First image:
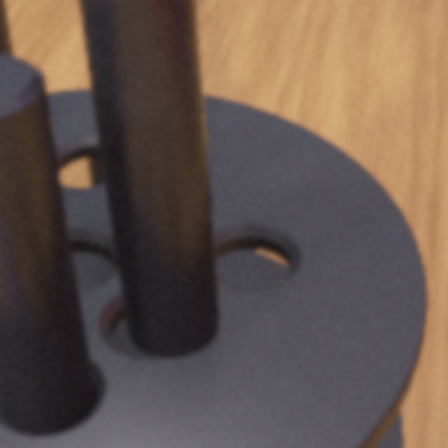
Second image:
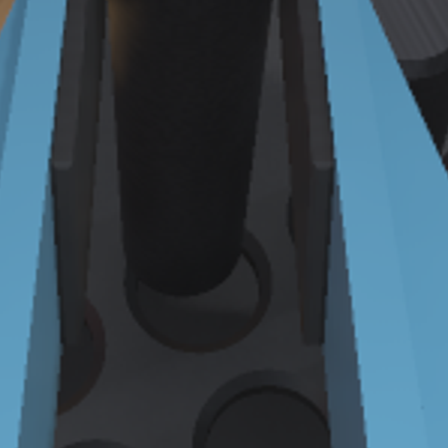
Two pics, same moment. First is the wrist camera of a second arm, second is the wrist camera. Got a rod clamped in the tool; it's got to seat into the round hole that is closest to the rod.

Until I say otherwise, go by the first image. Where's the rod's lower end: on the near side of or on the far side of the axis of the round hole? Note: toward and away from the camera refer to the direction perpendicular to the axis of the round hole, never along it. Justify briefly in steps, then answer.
The first image: lower end at [174, 331], round hole at [153, 320]
The second image: lower end at [182, 242], round hole at [198, 281]
Let g be the gap along the axis, d the offset away from the first image's camera, and s the offset to the right in the first image
s ≈ 2.8 mm
In the first image it looks -2.0 mm out along the axis: 0.73 g + 0.68 d - 0.01 s = -2.0
In the second image it looks 4.2 mm out along the axis: 0.34 g - 0.91 d + 0.24 s = 4.2
Solving: g = 0.7 mm, d = -3.6 mm
Answer: near side

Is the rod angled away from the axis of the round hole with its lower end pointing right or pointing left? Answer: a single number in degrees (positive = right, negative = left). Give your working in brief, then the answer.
Lower end at [174, 331]
30 mm back along its center line: [154, 154]
If it were straight, that would be at [160, 157]
The difference has a component of 6.0 px left
At about 8.12 px/mm, that's 6.0 / 8.12 = 0.7 mm
Its top leans asin(0.7 / 30) = 1° that way, so its lower end points right
Answer: 1

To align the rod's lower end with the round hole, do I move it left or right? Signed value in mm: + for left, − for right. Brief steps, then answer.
Lower end at [174, 331], round hole at [153, 320]
Gap along the axis ≈ 0.7 mm
Pushed straight in, it lands at [175, 335]
Its miss has a component of 19.6 px right
Scale that way ≈ 6.93 px/mm
Offset = 19.6 / 6.93 = 2.8 mm
Answer: 2.8

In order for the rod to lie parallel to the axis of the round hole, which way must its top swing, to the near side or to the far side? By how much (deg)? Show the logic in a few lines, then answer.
If it were straight, the rod would be seen about 46° from end-on
It's seen about 48° from end-on
Its top leans 48 - 46 = 2° to the far side, so its lower end points to the near side
Answer: near side, 2°

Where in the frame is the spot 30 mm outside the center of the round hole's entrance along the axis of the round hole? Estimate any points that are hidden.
[136, 148]

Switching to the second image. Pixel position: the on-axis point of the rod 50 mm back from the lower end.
[188, 48]

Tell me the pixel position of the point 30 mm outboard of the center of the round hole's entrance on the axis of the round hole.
[199, 171]

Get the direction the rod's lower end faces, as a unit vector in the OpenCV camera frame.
[-0.02, 0.48, 0.88]

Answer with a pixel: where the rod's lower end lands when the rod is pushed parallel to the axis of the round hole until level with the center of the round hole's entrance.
[182, 244]
